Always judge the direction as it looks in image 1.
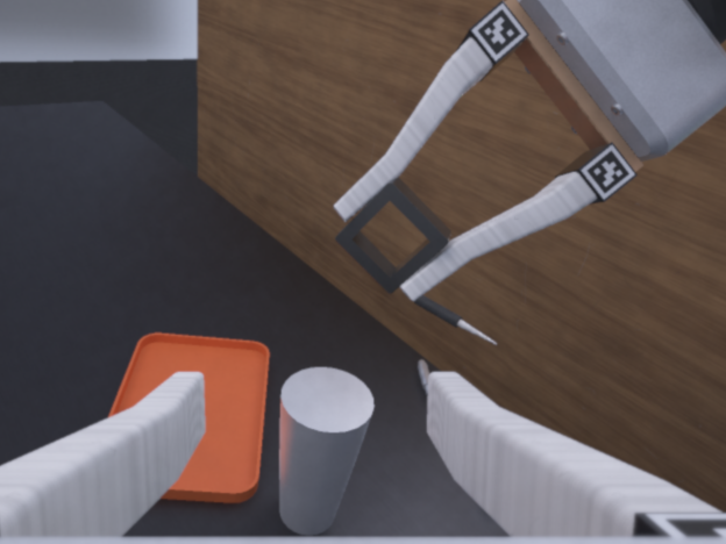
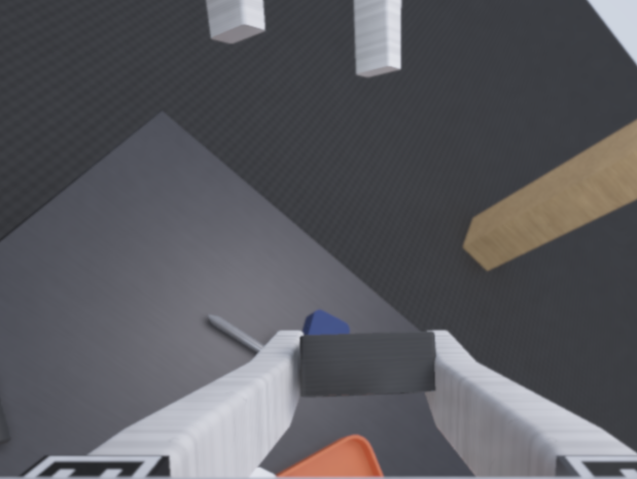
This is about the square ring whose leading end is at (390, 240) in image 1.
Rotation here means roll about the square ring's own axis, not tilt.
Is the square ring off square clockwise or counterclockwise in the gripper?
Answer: counterclockwise
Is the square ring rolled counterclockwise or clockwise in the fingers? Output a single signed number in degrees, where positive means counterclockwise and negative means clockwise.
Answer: 4.6
